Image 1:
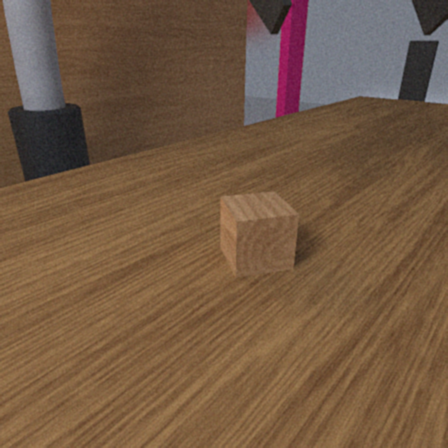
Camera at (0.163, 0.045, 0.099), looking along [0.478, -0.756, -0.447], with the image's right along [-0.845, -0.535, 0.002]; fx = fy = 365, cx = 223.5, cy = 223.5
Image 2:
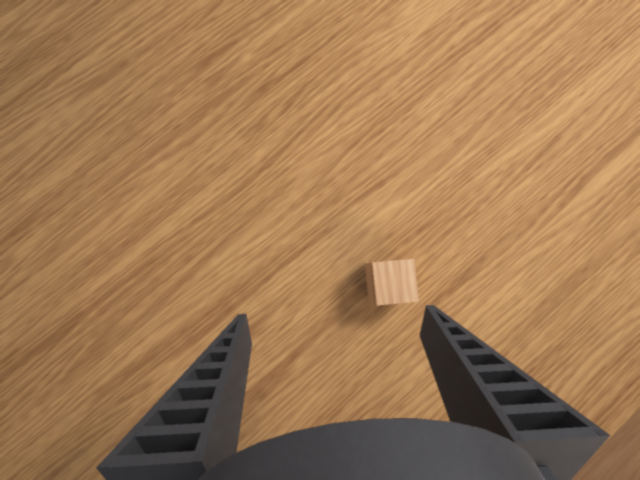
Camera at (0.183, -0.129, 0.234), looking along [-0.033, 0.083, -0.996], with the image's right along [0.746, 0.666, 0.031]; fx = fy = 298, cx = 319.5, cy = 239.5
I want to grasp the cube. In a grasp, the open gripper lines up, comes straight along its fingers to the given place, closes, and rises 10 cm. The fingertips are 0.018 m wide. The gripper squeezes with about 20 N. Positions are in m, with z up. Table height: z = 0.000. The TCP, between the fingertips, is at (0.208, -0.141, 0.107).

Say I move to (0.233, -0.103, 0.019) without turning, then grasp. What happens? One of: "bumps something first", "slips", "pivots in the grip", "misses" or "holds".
holds
